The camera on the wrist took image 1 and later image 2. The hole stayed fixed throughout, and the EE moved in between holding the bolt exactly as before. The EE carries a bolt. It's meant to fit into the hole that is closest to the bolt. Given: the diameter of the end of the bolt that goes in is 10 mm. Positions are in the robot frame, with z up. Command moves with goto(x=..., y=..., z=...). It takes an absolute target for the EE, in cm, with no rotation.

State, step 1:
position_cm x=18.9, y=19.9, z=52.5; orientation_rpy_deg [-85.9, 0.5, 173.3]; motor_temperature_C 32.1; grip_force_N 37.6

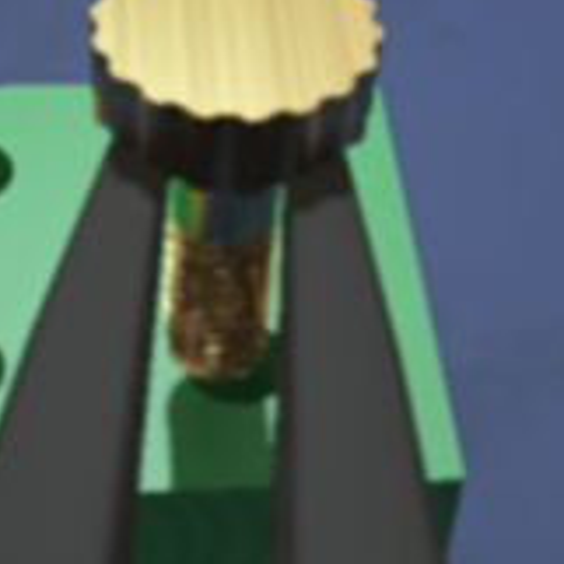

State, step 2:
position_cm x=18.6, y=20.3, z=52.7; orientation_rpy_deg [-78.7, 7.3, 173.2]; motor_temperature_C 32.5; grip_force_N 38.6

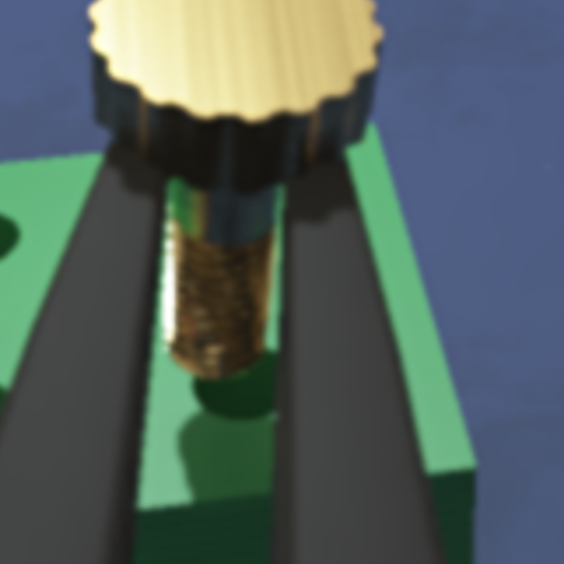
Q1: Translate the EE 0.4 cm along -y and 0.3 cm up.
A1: goto(x=18.6, y=19.9, z=53.0)
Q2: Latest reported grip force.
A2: 38.6 N
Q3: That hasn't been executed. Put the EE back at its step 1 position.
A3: goto(x=18.9, y=19.9, z=52.5)
